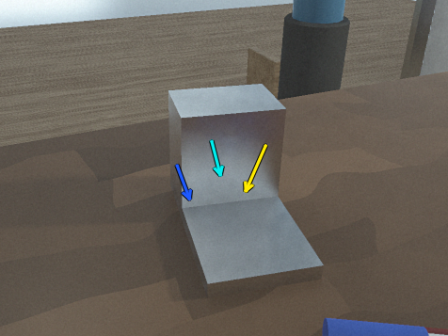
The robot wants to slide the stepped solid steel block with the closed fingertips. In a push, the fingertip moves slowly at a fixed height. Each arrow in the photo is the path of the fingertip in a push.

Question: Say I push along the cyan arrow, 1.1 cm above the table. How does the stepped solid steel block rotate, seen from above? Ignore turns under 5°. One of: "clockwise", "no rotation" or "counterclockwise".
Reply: no rotation
